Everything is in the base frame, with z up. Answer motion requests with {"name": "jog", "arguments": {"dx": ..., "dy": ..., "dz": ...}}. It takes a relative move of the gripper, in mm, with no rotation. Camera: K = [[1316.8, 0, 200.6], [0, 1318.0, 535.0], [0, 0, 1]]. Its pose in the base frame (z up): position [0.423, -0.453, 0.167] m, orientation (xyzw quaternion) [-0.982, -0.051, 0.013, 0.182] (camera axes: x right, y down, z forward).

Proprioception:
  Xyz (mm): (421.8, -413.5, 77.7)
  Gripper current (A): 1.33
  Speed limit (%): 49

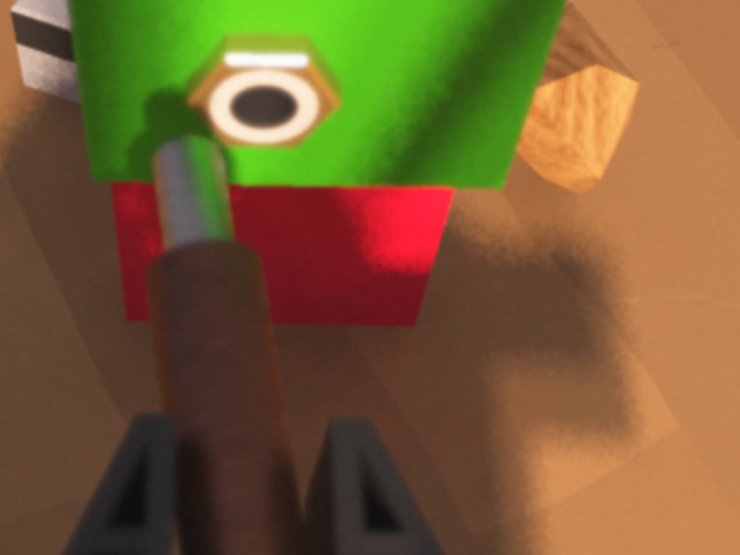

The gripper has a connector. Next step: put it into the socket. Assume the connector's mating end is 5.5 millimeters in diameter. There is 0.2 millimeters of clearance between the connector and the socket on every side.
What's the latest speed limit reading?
49%
